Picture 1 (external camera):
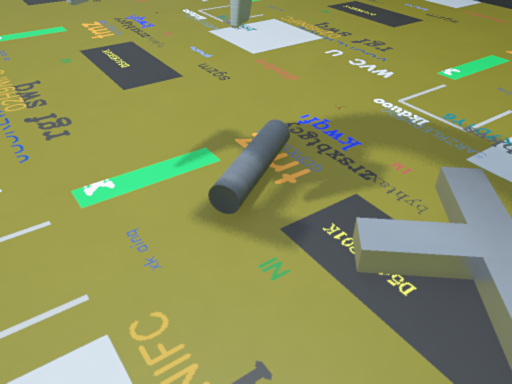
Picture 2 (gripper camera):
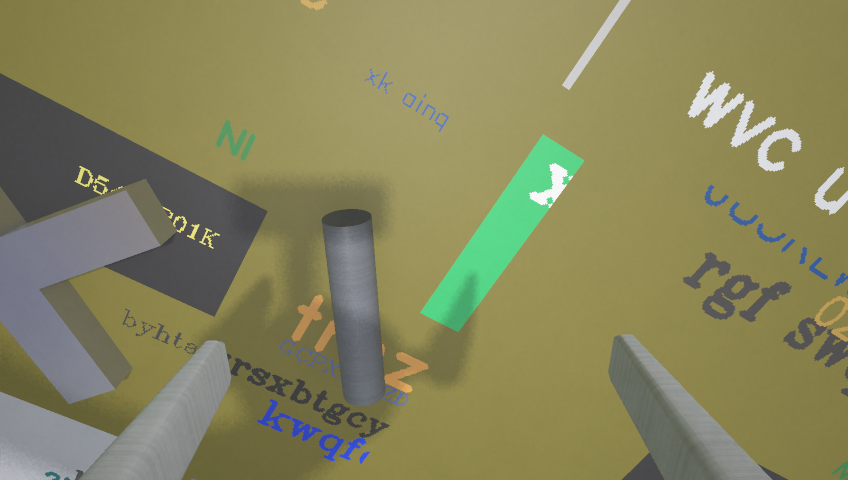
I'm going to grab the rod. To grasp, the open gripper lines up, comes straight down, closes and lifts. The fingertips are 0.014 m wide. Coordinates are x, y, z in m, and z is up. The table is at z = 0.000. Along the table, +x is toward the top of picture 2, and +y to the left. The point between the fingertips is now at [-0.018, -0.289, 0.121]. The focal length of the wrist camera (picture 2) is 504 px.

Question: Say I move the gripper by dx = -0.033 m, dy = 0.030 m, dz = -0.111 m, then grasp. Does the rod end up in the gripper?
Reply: Yes

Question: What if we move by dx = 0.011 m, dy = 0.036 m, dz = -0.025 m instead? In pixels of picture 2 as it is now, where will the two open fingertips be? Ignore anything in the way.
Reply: [119, 271] and [451, 266]
